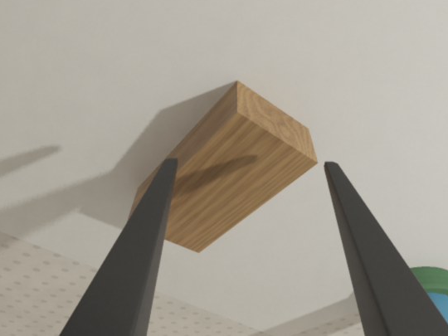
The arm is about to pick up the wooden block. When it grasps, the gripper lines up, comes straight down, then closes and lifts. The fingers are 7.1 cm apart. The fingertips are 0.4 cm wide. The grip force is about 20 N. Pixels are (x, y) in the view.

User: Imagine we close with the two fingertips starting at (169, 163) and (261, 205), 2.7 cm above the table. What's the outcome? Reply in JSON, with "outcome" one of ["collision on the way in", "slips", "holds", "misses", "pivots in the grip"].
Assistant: {"outcome": "holds"}
